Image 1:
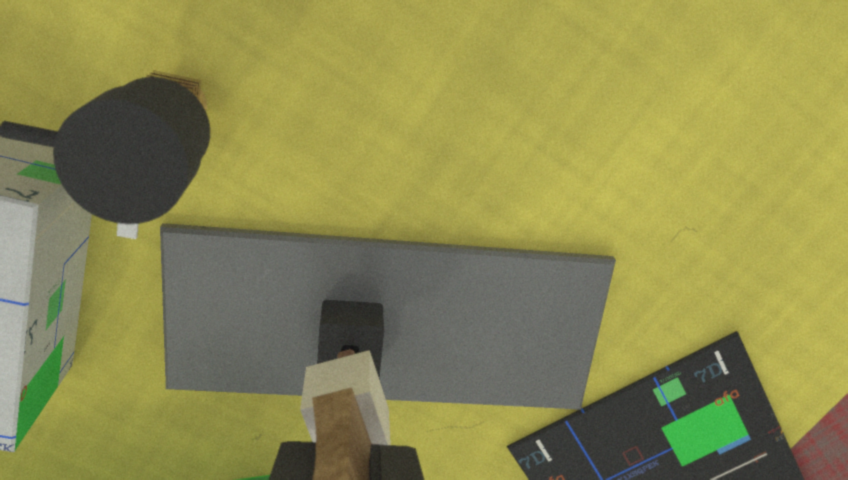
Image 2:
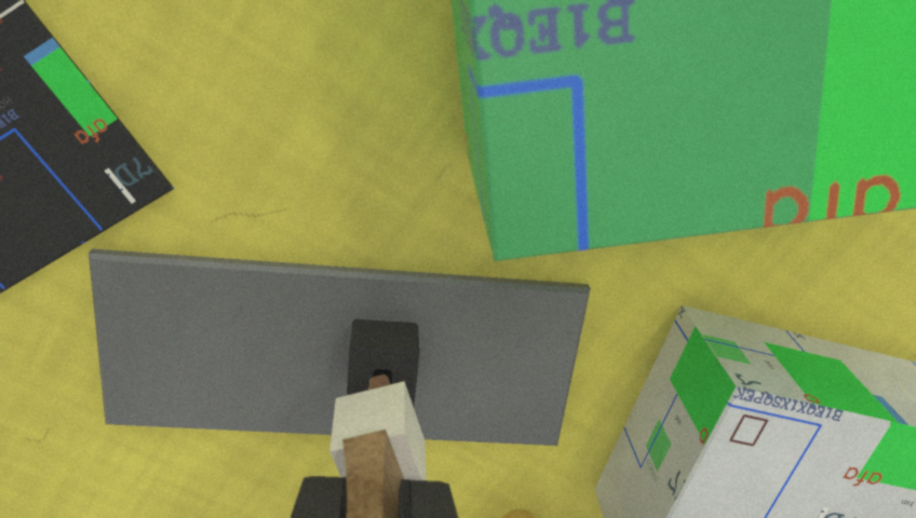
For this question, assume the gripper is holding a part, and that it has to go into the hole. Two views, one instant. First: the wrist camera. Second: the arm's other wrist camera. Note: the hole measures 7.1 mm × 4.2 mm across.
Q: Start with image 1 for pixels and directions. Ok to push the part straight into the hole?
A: No. Twist the part 20.6° clockwise, as seen from its back end. Then guide it straight in.
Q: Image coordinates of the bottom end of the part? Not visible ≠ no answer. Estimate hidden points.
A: (349,362)
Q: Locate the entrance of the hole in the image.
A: (349,358)
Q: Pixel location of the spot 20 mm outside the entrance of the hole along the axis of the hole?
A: (347,411)
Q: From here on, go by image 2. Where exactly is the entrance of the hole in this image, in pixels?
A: (382,383)
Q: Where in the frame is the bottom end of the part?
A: (382,388)
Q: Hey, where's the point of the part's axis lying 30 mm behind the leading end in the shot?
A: (379,489)
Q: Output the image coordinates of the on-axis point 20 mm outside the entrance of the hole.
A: (380,443)
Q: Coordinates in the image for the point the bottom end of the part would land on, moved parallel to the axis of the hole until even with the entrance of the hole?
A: (382,383)
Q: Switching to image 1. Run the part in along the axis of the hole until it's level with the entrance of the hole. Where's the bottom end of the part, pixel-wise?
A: (349,358)
